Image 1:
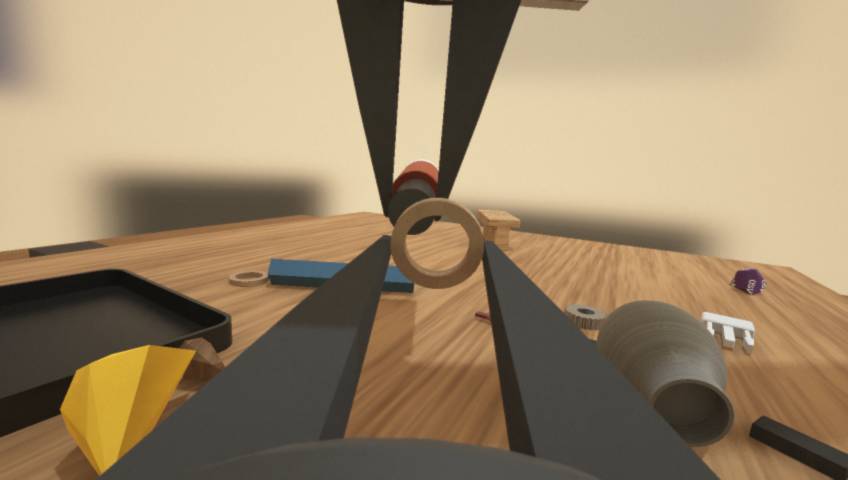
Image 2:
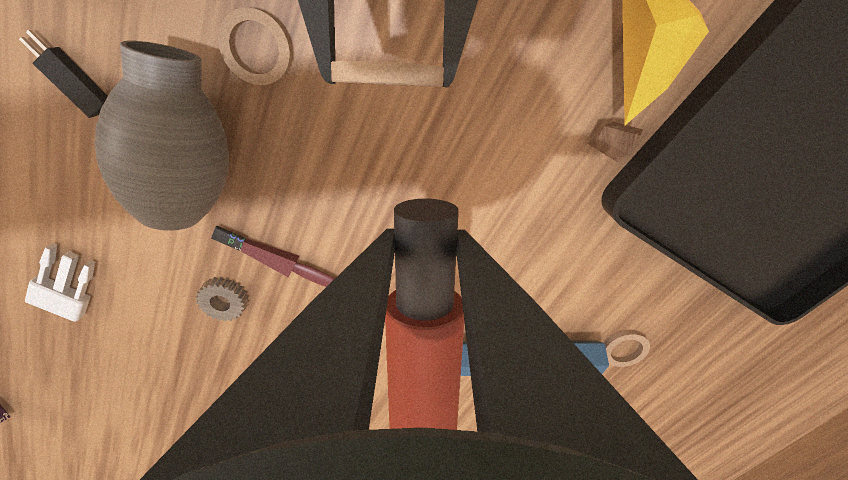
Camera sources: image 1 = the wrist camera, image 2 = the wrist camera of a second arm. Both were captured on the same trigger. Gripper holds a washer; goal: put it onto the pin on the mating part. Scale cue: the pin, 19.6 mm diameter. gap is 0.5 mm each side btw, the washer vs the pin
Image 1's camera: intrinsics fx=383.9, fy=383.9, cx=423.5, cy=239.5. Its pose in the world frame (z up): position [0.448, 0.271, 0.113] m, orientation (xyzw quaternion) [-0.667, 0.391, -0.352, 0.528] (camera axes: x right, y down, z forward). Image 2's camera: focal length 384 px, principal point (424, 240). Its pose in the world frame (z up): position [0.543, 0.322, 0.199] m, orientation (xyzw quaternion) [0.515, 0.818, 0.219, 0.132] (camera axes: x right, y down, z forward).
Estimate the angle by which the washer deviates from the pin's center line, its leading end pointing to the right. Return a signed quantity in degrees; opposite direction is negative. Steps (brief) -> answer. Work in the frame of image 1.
Leading end at (437, 241)
10 mm back along its center line: (436, 253)
If it were straight, that would be at (437, 250)
The difference has a component of 1.1 px to the left
At about 3.32 px/mm, that's 1.1 / 3.32 = 0.3 mm
Its tail end leans asin(0.3 / 10) = 2° that way, so its leading end points to the right
Final answer: 2

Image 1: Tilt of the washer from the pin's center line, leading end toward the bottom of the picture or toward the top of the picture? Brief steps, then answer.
Leading end at (437, 241)
10 mm back along its center line: (436, 253)
If it were straight, that would be at (437, 250)
The difference has a component of 2.2 px toward the bottom of the picture
At about 3.17 px/mm, that's 2.2 / 3.17 = 0.7 mm
Its tail end leans asin(0.7 / 10) = 4° that way, so its leading end points toward the top of the picture
Final answer: up

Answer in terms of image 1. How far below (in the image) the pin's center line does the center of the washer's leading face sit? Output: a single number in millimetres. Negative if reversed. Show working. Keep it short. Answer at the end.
Leading end at (437, 241), pin at (411, 212)
Gap along the axis ≈ 34.8 mm
Pushed straight on, it lands at (436, 219)
Its miss has a component of 6.7 px toward the bottom of the picture
Scale that way ≈ 2.37 px/mm
Offset = 6.7 / 2.37 = 2.8 mm
Final answer: 2.8

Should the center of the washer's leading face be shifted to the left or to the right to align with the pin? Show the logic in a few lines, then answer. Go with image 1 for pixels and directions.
Leading end at (437, 241), pin at (411, 212)
Gap along the axis ≈ 34.8 mm
Pushed straight on, it lands at (436, 219)
Its miss has a component of 25.4 px to the right
Scale that way ≈ 2.42 px/mm
Offset = 25.4 / 2.42 = 10.5 mm
Final answer: left
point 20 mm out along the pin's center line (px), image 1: (408, 223)
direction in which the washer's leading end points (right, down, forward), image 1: [0.06, -0.33, 0.94]
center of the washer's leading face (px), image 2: (388, 84)
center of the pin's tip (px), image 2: (426, 209)
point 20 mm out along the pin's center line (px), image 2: (427, 142)
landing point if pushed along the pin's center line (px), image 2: (391, 206)

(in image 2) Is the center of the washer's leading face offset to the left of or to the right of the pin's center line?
left

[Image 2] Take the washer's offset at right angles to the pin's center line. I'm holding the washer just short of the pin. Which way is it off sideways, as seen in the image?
Left.

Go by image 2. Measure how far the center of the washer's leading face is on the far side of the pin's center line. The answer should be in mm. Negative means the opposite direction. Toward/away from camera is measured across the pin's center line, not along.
2.5

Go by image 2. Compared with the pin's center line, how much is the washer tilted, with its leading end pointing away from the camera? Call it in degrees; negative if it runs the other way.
-4

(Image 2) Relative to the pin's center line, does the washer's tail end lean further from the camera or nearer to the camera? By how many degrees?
further, 4°
